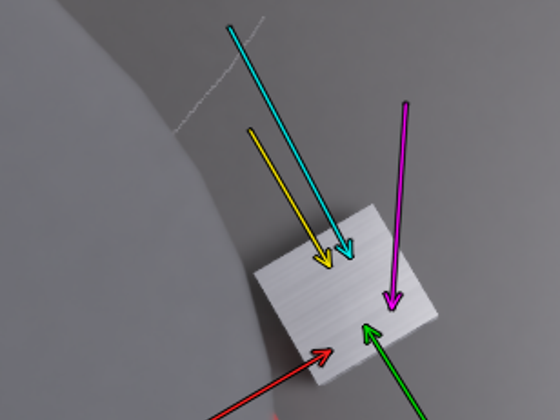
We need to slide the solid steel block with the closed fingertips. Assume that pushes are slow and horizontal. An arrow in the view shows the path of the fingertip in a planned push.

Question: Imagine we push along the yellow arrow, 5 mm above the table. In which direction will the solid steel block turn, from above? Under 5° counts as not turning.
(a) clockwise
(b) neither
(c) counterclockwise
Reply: b
